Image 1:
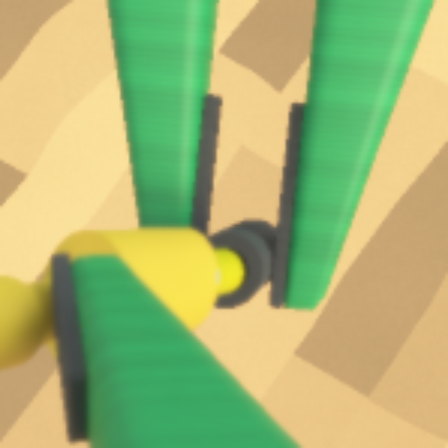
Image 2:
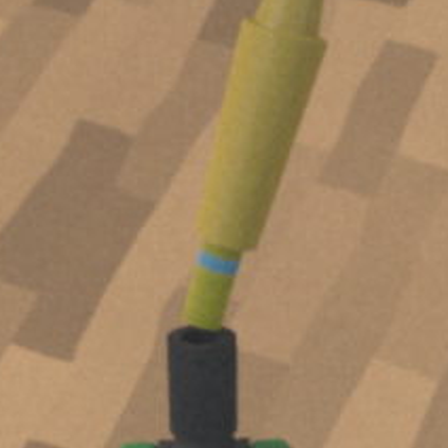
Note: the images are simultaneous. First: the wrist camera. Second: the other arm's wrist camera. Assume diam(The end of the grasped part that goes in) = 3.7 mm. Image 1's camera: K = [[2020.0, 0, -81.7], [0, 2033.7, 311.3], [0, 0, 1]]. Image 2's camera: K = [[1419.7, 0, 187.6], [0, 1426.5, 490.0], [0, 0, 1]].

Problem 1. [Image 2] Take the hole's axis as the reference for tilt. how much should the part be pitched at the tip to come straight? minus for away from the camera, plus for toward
-4°

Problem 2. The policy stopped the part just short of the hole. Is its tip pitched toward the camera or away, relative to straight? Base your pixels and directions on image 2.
Its tip is pitched toward the camera.
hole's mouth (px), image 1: (224, 270)
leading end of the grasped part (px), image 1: (223, 271)
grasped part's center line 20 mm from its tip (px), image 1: (121, 294)
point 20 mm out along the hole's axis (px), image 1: (200, 286)
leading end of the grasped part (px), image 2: (201, 322)
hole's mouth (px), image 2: (201, 336)
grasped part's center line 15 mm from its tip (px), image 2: (247, 161)
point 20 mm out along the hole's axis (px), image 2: (196, 114)
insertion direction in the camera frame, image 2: [0.03, 0.89, 0.46]
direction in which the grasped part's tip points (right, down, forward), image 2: [-0.27, 0.88, 0.39]
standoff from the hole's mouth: 1.4 mm
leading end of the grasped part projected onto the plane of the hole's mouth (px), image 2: (201, 336)
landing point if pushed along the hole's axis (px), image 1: (224, 270)

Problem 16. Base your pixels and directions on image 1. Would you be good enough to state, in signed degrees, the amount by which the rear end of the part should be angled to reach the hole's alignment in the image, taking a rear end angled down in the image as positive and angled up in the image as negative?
-2°

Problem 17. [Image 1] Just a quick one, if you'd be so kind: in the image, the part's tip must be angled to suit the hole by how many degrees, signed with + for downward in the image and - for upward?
+2°
